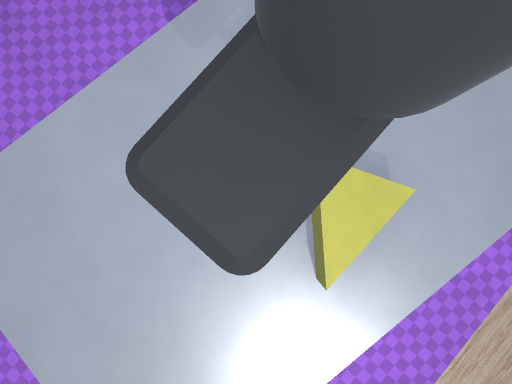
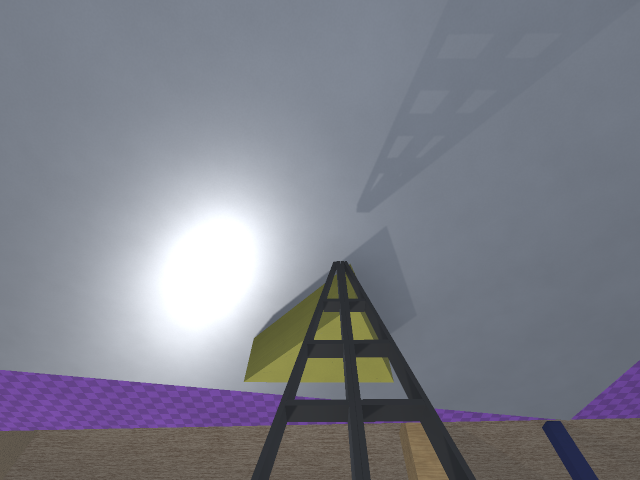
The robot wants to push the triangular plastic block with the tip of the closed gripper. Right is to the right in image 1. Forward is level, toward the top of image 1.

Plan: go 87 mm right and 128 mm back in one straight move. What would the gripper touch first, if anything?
The triangular plastic block
